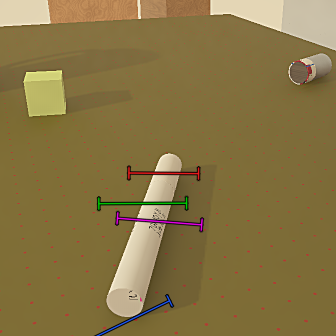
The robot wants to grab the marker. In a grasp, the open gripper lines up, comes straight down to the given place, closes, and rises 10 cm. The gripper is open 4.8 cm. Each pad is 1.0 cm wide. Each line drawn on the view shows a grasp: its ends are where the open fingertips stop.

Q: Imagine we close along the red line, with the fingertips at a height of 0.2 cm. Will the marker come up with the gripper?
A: Yes.
